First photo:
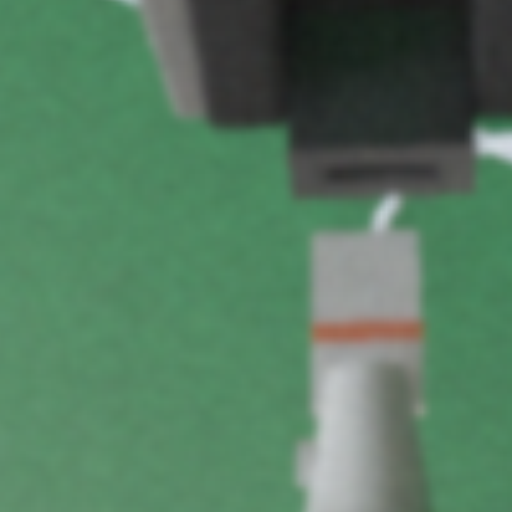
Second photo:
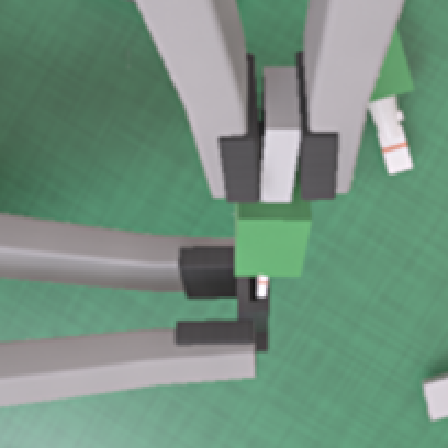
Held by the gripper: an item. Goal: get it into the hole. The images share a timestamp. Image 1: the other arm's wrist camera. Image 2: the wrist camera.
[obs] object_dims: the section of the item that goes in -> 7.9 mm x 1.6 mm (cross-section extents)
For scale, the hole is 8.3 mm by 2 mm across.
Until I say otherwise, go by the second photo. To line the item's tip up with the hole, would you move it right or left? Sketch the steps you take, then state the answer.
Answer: Tip at (261,282), hole at (253,284)
Gap along the axis ≈ 4.2 mm
Pushed straight in, it lands at (261,290)
Its miss has a component of 7.8 px right
Scale that way ≈ 4.21 px/mm
Offset = 7.8 / 4.21 = 1.9 mm
Answer: left
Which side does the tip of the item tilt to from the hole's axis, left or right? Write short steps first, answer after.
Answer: Tip at (261,282)
50 mm back along its center line: (275,160)
If it were straight, that would be at (261,160)
The difference has a component of 13.1 px right
At about 5.46 px/mm, that's 13.1 / 5.46 = 2.4 mm
Its back end leans asin(2.4 / 50) = 3° that way, so its tip points left
Answer: left
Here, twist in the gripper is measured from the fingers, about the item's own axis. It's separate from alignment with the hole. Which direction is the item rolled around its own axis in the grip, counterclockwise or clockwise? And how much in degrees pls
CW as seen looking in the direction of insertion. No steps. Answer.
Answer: 0°
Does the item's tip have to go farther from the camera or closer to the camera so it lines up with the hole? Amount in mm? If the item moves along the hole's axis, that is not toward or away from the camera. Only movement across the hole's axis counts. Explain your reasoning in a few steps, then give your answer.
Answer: The second photo: tip at (261,282), hole at (253,284)
The first photo: tip at (364,235), hole at (383,173)
Let g be the gap along the axis, d the offset away from the second photo's camera, and s the offset to the right in the second photo
s ≈ 1.9 mm
In the second photo it looks 0.5 mm out along the axis: 0.44 g + 0.9 d - 0.01 s = 0.5
In the first photo it looks 4.6 mm out along the axis: 0.88 g + 0.47 s = 4.6
Solving: g = 4.2 mm, d = -1.5 mm
Answer: 1.5 mm farther
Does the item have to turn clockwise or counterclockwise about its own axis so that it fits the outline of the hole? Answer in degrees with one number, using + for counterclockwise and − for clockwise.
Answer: 0
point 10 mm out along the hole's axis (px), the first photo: (386,295)
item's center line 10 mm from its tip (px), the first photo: (367,362)
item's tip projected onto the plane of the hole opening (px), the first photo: (363,186)
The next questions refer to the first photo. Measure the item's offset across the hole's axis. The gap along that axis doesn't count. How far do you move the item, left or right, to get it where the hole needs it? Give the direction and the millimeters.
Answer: 1.5 mm right
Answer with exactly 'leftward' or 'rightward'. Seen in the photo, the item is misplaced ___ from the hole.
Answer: leftward
